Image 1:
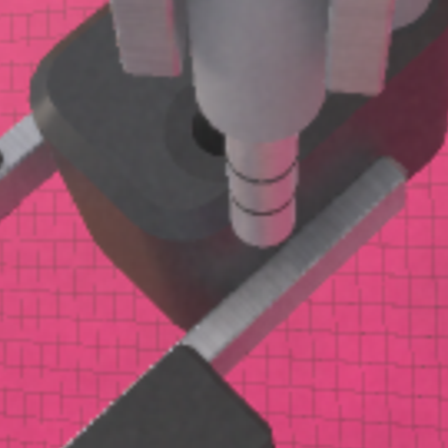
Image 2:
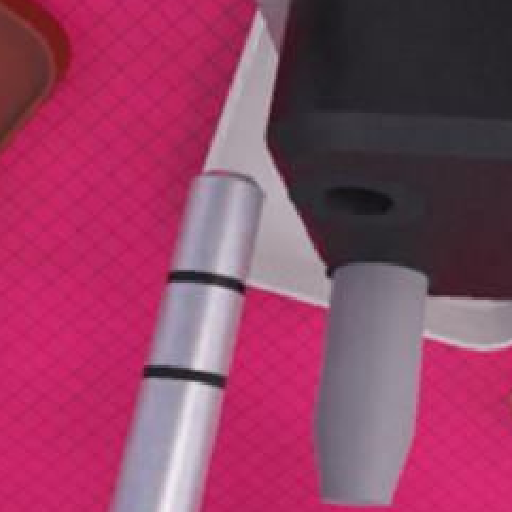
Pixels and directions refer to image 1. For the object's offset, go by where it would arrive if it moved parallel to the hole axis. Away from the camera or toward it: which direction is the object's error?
Toward the camera.
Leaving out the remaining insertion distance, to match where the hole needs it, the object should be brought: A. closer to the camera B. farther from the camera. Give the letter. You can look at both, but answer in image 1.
B
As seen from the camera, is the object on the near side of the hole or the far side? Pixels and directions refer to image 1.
near
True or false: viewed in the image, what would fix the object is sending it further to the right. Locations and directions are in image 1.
False
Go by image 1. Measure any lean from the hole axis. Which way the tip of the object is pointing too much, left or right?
It points too much to the left.
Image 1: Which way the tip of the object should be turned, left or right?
It should be turned to the right.
